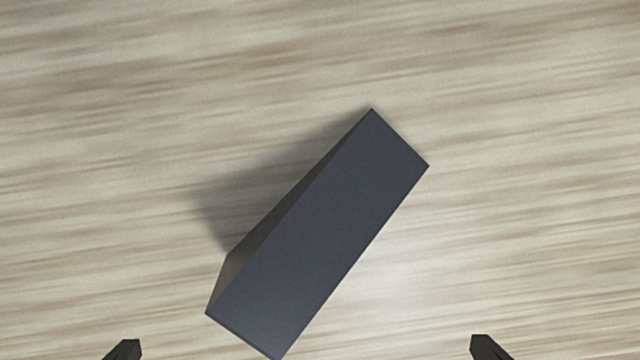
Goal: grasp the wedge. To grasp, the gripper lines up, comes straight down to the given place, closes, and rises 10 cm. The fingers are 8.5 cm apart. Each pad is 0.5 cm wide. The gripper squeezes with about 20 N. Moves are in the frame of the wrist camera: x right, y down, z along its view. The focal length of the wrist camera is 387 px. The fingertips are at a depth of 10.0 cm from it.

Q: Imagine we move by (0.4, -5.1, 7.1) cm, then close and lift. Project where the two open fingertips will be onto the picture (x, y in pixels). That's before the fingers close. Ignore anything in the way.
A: (225, 161) and (418, 161)

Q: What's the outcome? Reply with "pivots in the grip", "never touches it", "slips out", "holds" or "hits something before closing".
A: slips out
